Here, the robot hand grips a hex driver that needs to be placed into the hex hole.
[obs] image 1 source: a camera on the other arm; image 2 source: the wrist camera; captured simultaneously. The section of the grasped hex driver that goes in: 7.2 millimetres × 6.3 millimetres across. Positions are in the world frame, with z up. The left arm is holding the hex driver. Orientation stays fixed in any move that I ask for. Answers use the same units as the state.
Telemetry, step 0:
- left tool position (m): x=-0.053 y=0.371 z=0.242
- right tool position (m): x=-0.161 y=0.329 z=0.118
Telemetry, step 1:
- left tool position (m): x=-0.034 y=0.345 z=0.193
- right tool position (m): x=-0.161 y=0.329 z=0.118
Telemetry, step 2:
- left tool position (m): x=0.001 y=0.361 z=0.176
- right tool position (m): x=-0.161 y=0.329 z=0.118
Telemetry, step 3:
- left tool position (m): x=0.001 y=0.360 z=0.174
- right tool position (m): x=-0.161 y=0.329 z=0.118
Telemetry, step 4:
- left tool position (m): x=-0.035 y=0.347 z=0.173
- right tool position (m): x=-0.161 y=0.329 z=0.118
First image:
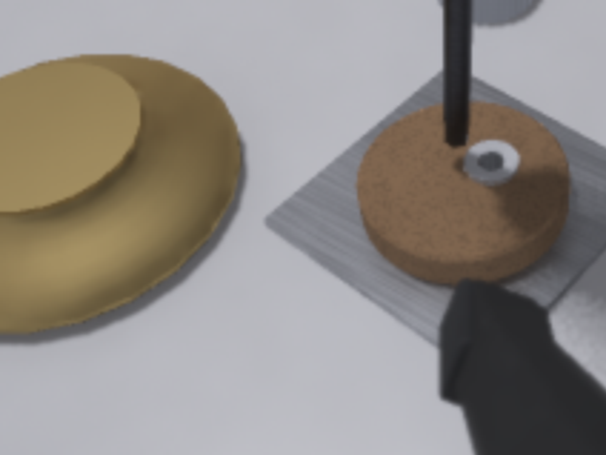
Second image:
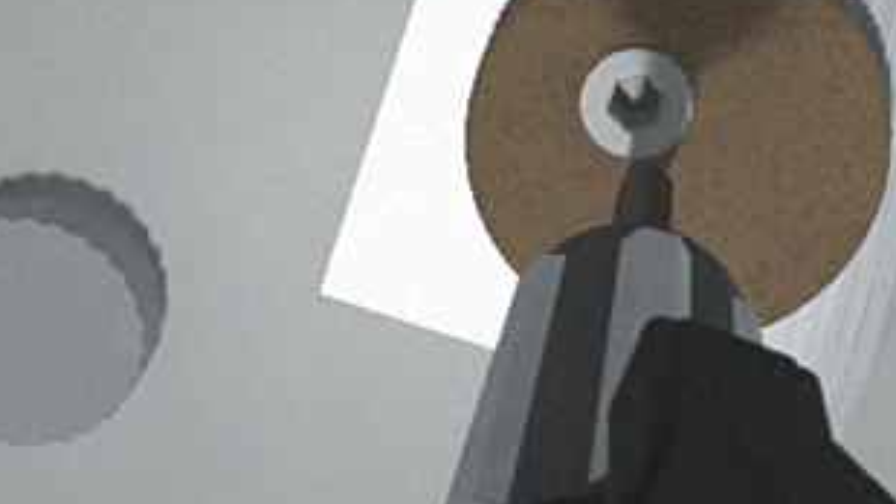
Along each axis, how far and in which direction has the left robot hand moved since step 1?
x=-0.001 y=0.002 z=-0.020
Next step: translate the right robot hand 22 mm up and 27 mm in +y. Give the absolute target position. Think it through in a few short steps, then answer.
Now at x=-0.161 y=0.329 z=0.118
Move by x=0.000 y=0.027 z=0.022
x: -0.161 + 0.000 = -0.161
y: 0.329 + 0.027 = 0.356
z: 0.118 + 0.022 = 0.140
Answer: x=-0.161 y=0.356 z=0.140
